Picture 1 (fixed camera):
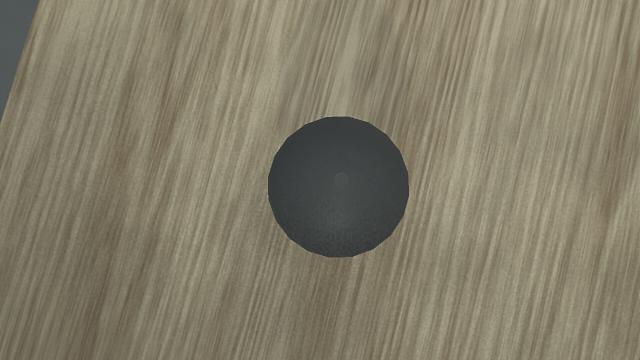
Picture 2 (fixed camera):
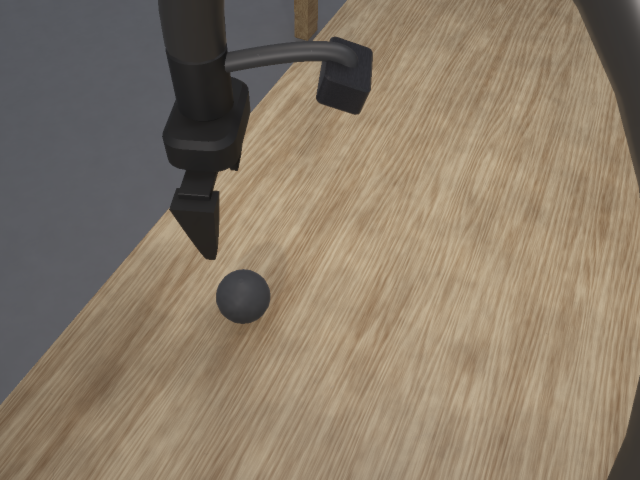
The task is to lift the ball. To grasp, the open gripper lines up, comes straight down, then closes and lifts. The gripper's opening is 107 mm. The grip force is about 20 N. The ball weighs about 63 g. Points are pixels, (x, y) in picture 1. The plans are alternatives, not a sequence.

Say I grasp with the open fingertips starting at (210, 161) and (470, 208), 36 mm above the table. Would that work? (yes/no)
yes

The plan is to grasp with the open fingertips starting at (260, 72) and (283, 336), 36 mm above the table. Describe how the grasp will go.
It slips out as the fingers close.

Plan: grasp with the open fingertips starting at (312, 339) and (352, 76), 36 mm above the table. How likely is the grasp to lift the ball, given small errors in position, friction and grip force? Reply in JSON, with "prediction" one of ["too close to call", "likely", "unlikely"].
{"prediction": "likely"}

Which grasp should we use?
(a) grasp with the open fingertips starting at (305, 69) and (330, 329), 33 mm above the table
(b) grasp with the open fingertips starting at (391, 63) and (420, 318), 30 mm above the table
(a)

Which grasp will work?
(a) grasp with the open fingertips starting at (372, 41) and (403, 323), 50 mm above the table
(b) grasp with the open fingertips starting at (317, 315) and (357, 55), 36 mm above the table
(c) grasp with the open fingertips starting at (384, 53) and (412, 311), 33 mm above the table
(b)
